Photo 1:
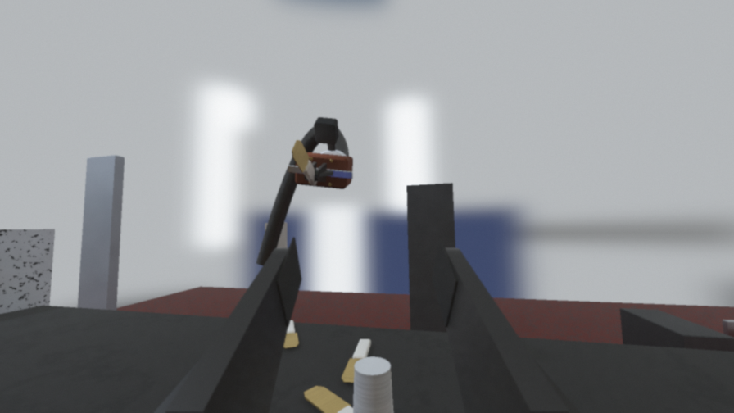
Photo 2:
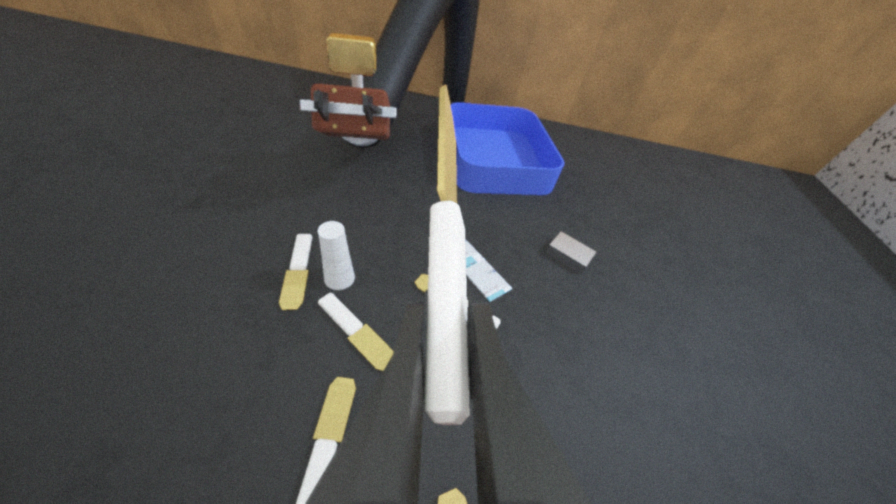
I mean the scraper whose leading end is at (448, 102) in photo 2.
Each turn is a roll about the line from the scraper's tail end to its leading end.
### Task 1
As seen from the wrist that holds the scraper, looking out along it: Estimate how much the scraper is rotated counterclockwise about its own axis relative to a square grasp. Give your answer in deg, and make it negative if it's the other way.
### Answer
10
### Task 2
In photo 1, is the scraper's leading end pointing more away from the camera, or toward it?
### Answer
toward
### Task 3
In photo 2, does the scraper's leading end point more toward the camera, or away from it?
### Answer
away
